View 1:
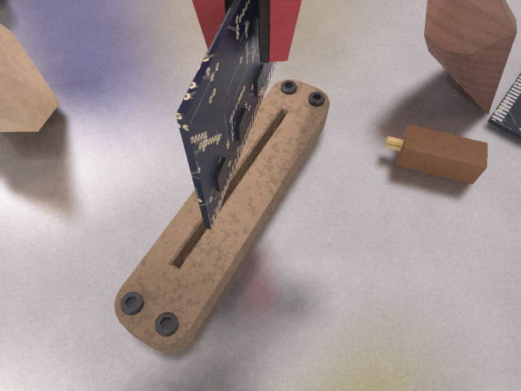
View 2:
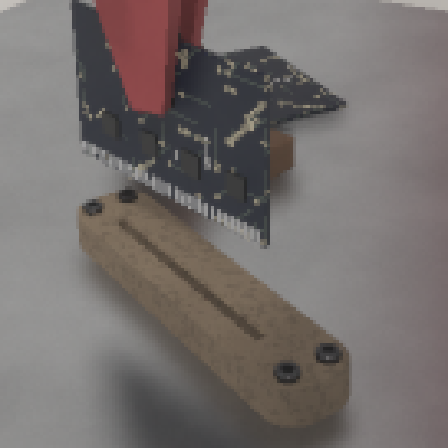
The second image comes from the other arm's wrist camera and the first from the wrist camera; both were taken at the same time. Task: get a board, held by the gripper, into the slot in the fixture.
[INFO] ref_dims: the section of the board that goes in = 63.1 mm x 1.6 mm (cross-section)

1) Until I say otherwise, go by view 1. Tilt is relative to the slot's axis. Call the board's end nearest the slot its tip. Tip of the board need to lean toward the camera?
Yes
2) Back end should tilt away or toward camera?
away
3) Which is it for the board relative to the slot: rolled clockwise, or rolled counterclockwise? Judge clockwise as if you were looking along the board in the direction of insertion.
counterclockwise
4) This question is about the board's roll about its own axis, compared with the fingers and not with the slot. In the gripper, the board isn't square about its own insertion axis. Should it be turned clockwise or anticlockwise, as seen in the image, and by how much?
anticlockwise, 19°
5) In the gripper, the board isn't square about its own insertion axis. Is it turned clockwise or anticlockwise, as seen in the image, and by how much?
clockwise, 19°
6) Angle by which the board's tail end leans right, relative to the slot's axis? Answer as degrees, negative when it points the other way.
-1
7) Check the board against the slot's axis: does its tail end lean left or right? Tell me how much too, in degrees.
1 degree left
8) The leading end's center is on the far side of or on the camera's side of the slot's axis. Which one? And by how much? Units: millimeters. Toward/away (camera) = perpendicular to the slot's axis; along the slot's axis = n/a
5 mm to the far side
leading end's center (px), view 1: (249, 125)
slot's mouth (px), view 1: (236, 177)
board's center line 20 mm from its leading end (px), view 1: (247, 71)
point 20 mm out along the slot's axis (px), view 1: (235, 135)
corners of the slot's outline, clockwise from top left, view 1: (282, 107), (288, 110), (179, 266), (171, 262)
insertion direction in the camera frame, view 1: [-0.03, 0.51, 0.86]
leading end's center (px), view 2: (168, 195)
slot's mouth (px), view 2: (183, 271)
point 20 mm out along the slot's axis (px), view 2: (178, 199)
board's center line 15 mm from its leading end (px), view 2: (166, 140)
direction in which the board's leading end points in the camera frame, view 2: [0.04, 0.91, 0.42]
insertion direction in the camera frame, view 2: [0.07, 0.93, 0.37]
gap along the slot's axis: 18 mm
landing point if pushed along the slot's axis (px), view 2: (173, 260)
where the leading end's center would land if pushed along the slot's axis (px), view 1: (248, 165)
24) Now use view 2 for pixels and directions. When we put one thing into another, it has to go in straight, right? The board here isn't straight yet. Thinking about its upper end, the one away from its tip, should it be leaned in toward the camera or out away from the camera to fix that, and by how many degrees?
Out away from the camera, 3 degrees.
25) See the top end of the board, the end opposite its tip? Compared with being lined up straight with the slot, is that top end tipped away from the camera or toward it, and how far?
Toward the camera, 3 degrees.
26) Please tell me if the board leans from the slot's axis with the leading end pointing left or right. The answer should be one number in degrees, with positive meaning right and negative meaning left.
-2
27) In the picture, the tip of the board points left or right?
left
